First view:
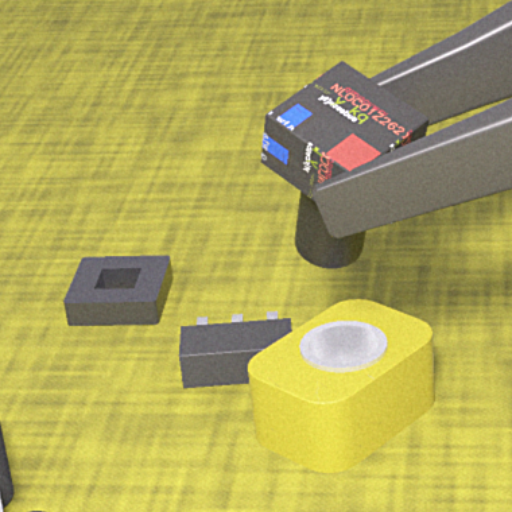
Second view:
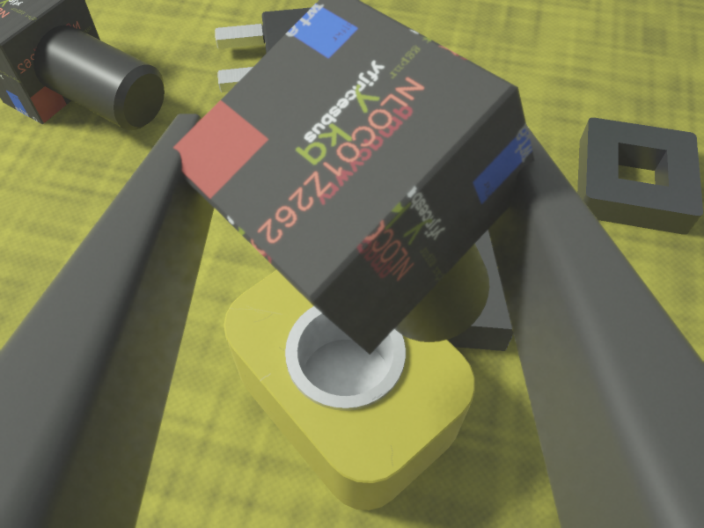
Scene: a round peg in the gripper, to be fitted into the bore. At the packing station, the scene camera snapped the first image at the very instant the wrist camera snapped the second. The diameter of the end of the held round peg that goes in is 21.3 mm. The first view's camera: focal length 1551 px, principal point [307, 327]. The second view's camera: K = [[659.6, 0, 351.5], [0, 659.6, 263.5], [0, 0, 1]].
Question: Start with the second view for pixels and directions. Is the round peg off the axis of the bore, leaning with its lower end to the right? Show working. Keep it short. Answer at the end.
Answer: Lower end at [435, 292]
50 mm back along its center line: [339, 149]
If it were straight, that would be at [479, 98]
The difference has a component of 133.3 px to the left
At about 7.81 px/mm, that's 133.3 / 7.81 = 17.1 mm
Its back end leans asin(17.1 / 50) = 20° that way, so its lower end points to the right
So: Yes

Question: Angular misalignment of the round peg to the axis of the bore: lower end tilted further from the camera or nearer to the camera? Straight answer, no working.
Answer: Further

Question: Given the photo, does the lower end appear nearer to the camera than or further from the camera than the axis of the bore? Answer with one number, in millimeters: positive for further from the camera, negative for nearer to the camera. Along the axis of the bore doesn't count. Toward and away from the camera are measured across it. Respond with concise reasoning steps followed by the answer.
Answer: The second view: lower end at [435, 292], bore at [345, 350]
The first view: lower end at [328, 246], bore at [343, 343]
Let g be the gap along the axis, d the offset away from the second view's camera, and s the offset to the right in the second view
s ≈ 17.2 mm
In the second view it looks 10.9 mm out along the axis: 0.42 g + 0.9 d - 0.13 s = 10.9
In the first view it looks 30.2 mm out along the axis: 0.85 g + 0.01 d + 0.53 s = 30.2
Solving: g = 24.8 mm, d = 3.0 mm
So: 3.0

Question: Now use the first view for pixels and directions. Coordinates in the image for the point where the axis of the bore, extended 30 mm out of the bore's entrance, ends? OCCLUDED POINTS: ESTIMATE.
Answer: [337, 258]

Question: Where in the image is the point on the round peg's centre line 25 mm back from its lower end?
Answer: [336, 190]

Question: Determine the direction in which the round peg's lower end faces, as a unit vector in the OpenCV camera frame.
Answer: [-0.09, 0.62, 0.78]

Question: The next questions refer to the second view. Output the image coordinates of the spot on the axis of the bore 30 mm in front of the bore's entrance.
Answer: [344, 281]

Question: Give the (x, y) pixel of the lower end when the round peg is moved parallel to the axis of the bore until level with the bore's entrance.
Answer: [423, 347]

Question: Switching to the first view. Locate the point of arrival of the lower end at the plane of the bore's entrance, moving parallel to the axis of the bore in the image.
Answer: [333, 315]

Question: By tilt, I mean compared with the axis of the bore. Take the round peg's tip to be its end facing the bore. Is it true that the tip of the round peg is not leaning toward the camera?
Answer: Yes

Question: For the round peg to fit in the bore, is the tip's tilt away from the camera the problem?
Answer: Yes

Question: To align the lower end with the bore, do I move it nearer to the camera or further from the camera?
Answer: Nearer
